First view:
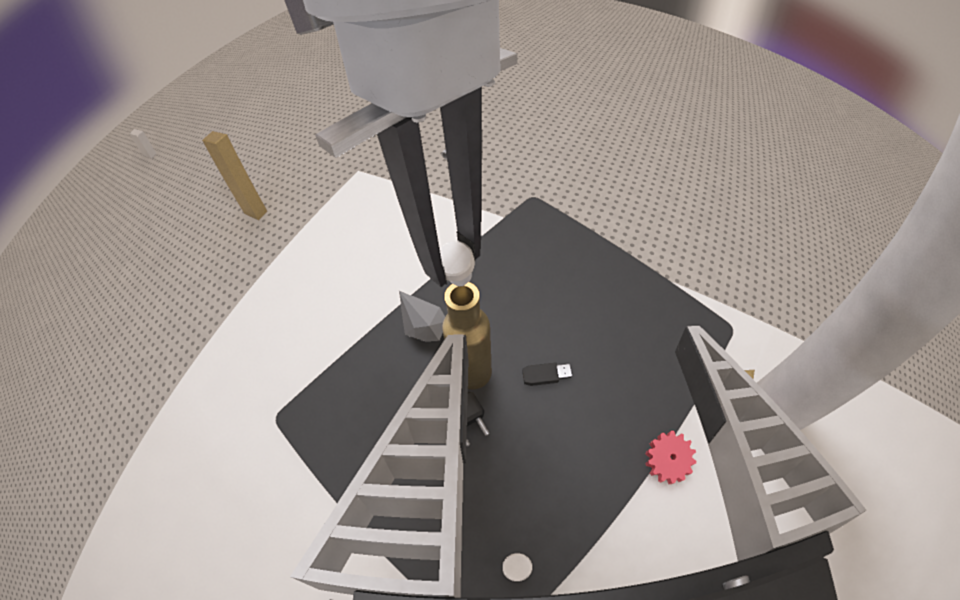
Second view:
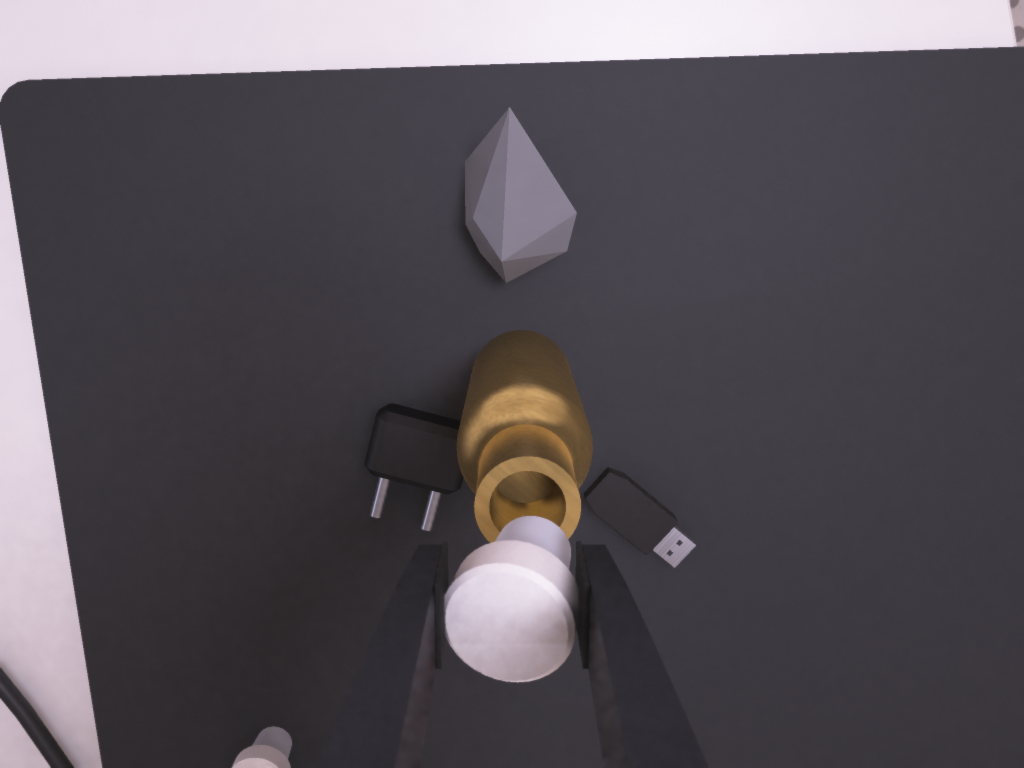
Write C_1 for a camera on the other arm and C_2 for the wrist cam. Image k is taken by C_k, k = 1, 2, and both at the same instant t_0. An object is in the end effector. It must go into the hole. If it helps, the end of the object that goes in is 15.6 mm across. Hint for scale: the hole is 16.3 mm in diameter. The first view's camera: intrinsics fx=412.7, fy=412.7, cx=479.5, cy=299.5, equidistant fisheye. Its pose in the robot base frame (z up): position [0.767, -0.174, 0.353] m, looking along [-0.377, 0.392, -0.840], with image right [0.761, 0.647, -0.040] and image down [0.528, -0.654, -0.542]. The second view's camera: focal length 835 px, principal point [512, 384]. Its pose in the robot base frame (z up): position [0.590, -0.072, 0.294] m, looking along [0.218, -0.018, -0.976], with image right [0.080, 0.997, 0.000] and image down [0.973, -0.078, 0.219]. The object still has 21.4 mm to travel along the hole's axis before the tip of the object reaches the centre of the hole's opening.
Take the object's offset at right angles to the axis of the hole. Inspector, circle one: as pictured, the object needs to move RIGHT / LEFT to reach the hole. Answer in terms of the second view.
Left
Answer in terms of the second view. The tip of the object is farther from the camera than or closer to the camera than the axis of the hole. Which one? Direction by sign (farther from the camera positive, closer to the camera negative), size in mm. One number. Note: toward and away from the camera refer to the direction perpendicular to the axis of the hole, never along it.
0.2
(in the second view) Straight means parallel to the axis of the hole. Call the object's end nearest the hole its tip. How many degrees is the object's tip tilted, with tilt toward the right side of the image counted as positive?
12°
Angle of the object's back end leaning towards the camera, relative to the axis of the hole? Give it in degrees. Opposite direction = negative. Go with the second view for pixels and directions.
-5
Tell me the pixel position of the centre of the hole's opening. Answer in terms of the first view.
[461, 295]
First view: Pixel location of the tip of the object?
[460, 275]
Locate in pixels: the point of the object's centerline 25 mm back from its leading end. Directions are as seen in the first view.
[453, 257]
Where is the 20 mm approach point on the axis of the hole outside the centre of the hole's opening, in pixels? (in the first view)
[459, 277]
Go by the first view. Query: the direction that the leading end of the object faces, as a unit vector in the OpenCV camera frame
[0.11, 0.35, 0.93]
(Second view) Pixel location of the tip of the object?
[533, 549]
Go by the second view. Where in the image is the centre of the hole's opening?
[527, 507]
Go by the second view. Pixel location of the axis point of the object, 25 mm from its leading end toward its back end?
[505, 627]
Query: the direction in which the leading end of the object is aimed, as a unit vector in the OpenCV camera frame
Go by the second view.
[0.20, -0.31, 0.93]
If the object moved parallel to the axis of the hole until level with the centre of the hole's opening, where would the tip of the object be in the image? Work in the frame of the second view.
[531, 508]
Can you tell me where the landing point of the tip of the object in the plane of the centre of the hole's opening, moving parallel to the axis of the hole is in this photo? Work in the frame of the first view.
[462, 294]
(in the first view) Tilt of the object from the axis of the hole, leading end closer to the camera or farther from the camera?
Farther
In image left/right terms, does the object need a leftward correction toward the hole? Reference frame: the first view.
Yes
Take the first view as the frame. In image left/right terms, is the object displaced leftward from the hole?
No
